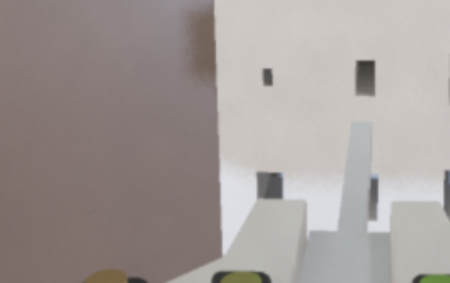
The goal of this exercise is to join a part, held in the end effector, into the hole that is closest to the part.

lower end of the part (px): (361, 140)
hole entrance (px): (365, 78)
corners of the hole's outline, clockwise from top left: (355, 60), (375, 60), (375, 96), (355, 96)
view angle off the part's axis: 23°
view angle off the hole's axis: 18°
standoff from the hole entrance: 27 mm
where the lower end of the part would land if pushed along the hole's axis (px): (364, 97)

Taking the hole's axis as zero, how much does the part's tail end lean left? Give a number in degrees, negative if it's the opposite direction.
1

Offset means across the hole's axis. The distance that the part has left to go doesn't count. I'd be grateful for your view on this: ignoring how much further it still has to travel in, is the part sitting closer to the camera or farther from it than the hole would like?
farther

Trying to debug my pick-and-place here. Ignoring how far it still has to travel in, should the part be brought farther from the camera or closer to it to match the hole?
Closer
